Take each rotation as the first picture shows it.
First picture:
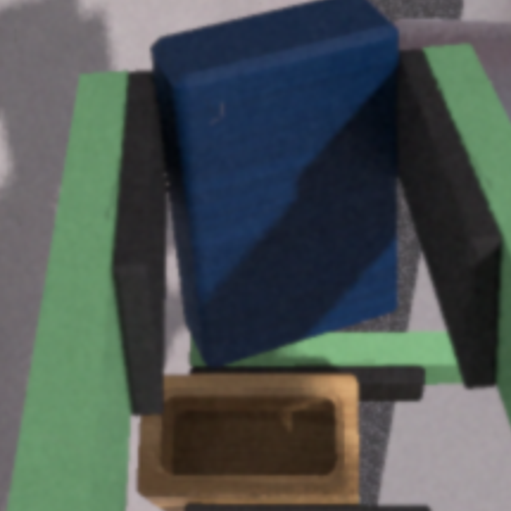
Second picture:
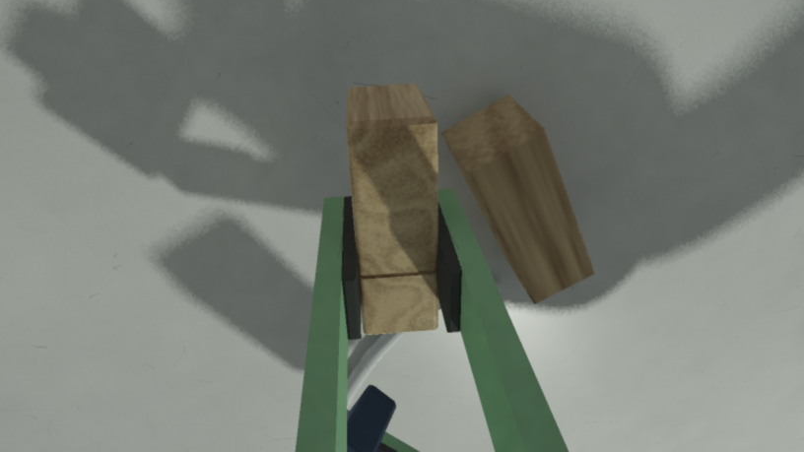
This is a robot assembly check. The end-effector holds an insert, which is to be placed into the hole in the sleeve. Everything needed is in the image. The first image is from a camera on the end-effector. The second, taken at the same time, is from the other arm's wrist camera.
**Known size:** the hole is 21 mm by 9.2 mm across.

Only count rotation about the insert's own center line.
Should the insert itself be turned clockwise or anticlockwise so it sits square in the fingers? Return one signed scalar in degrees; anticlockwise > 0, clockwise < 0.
-17
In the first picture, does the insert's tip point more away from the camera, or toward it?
Away
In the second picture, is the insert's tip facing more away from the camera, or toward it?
Toward
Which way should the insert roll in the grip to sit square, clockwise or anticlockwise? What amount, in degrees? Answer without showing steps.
Clockwise, 17°
